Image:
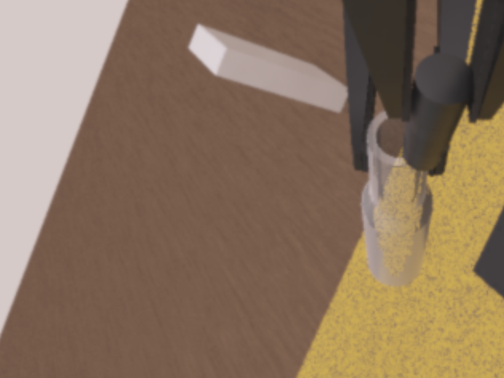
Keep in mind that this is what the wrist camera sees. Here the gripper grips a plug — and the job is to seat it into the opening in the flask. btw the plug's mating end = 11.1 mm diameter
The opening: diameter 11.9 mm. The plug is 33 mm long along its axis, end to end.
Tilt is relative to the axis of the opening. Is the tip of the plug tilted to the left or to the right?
The tip is tilted to the left.
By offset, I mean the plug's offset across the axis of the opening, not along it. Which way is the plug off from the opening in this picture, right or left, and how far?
Right, 6 mm
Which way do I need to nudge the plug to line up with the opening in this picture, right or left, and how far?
Left, 6 mm
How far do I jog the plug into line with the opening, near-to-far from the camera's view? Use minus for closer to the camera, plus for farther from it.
+5 mm
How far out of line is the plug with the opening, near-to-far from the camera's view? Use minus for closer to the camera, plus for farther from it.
-5 mm
